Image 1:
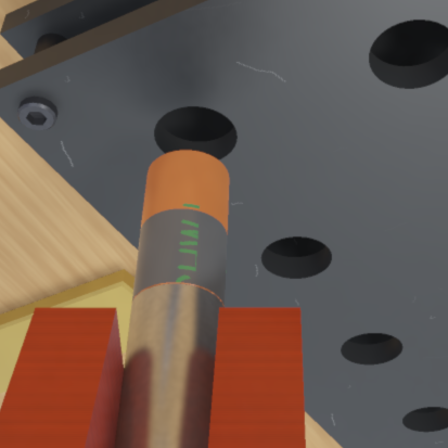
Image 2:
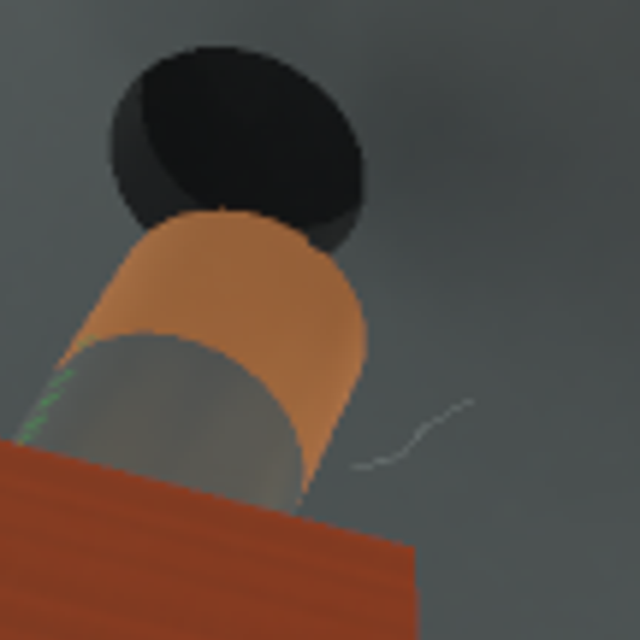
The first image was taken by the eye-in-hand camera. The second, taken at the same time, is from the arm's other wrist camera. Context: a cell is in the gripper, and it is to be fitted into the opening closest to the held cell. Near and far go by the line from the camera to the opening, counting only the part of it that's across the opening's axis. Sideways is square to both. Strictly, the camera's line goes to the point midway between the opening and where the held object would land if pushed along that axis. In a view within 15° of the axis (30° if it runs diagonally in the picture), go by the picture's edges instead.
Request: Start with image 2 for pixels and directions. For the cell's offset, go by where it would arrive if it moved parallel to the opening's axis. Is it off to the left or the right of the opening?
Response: right
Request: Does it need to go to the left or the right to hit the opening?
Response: left
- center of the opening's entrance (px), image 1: (195, 136)
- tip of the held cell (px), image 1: (188, 175)
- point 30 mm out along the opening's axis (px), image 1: (182, 321)
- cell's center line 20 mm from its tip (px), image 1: (178, 308)
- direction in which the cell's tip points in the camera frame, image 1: [-0.01, -0.73, 0.68]
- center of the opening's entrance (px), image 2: (236, 165)
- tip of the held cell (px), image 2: (241, 317)
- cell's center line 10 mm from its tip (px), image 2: (167, 455)
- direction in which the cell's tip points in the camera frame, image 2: [0.26, -0.43, 0.86]
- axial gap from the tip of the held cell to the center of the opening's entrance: 10.4 mm
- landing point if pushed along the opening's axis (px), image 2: (308, 195)
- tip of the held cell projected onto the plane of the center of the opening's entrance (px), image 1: (193, 118)
